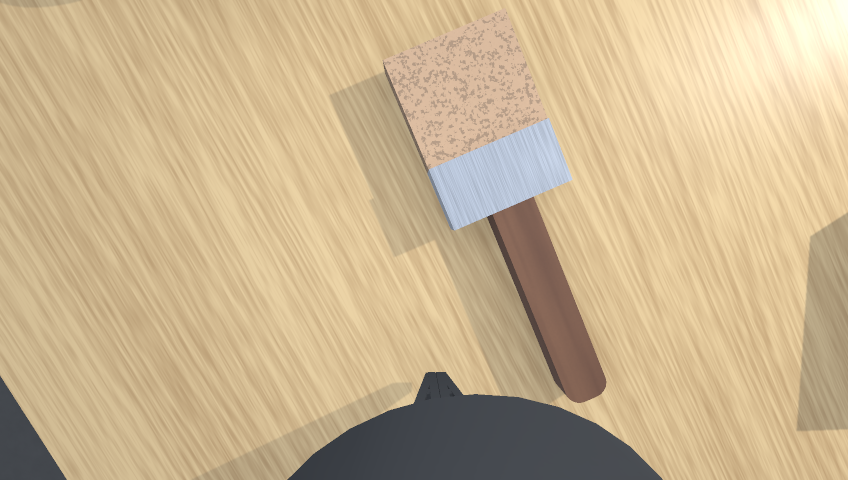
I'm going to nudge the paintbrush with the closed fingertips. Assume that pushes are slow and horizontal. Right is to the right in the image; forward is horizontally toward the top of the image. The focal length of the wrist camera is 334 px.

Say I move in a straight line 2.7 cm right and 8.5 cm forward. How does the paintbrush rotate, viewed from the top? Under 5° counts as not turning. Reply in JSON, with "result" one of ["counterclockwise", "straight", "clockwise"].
{"result": "straight"}
